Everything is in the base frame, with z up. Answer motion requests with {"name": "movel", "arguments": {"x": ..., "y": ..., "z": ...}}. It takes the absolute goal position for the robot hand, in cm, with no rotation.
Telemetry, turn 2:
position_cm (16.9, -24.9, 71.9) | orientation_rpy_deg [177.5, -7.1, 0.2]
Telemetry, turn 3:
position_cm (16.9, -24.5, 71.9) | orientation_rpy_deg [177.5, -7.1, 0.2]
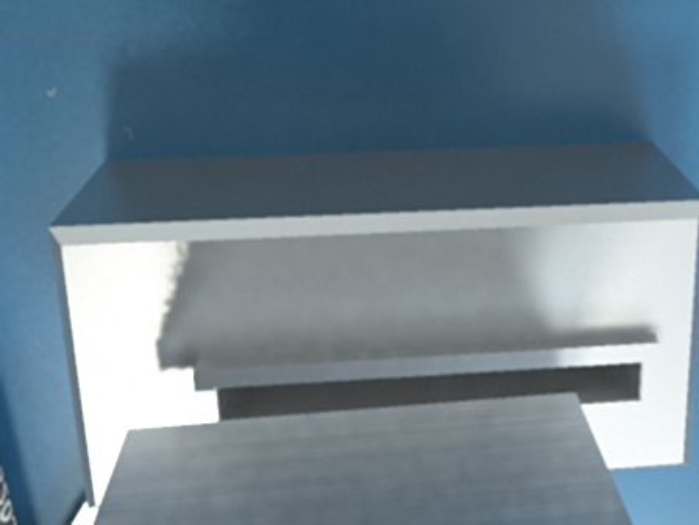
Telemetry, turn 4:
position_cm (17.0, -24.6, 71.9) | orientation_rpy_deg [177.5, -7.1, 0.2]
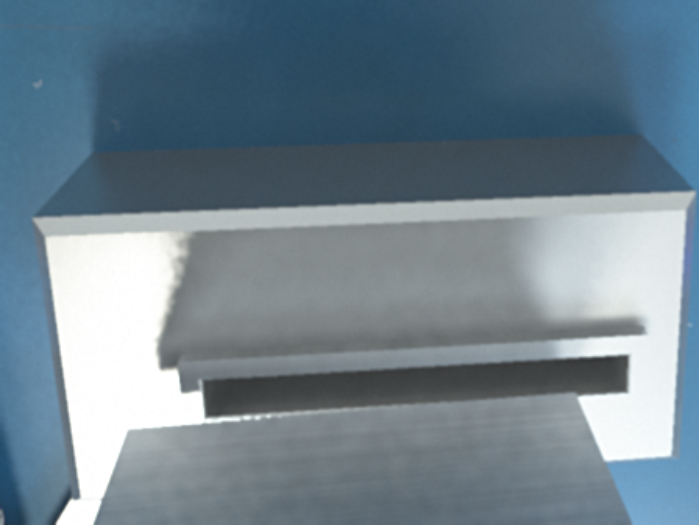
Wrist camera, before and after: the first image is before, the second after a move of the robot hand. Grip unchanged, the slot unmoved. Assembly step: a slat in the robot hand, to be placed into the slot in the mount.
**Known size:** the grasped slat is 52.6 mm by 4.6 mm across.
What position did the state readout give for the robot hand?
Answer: (17.0, -24.6, 71.9)

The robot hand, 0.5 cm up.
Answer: {"name": "movel", "arguments": {"x": 17.0, "y": -24.6, "z": 72.4}}
